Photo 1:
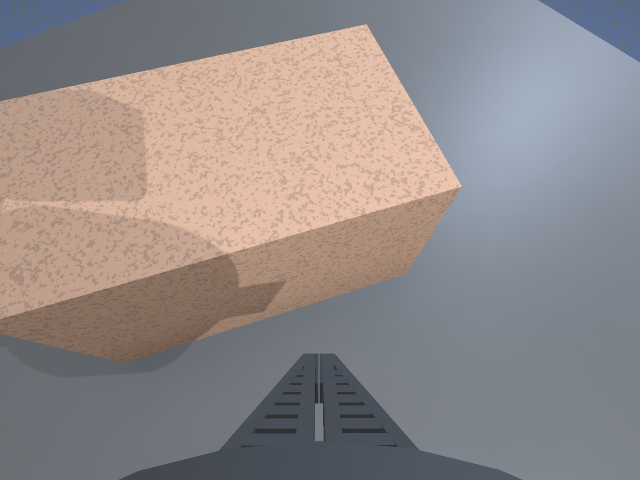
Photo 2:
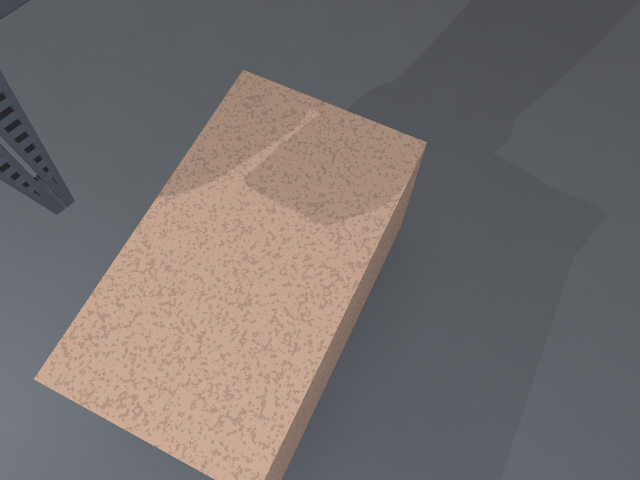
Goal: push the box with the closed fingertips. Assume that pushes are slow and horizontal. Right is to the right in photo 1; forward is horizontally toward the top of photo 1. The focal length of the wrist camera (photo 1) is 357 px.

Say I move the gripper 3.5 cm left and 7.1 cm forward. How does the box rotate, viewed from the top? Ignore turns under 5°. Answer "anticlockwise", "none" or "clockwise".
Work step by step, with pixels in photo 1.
The push goes from (318, 362) to (230, 174).
In photo 1, it goes mostly up.
The center of mass is at (237, 204). Projected to the push's height, it's at (219, 158).
The push's line passes through the center of mass.
Pushing up, through the center of mass, slides it with almost no turn.
Answer: none

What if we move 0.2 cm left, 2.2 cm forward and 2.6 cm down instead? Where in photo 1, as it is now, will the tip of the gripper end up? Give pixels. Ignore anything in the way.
(313, 312)

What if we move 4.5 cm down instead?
(319, 375)
